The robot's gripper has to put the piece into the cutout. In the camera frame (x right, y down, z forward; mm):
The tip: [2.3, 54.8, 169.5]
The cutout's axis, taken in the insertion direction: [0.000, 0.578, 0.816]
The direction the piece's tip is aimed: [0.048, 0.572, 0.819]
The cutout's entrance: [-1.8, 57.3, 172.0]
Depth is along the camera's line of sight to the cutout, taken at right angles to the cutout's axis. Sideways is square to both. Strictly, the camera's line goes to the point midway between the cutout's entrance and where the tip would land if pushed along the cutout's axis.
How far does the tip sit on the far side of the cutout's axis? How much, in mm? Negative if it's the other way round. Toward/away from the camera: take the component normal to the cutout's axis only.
0.6

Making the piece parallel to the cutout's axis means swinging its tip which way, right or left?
left

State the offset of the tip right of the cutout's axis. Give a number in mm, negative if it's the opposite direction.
4.1

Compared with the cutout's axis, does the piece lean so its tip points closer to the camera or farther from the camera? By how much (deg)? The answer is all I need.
0°
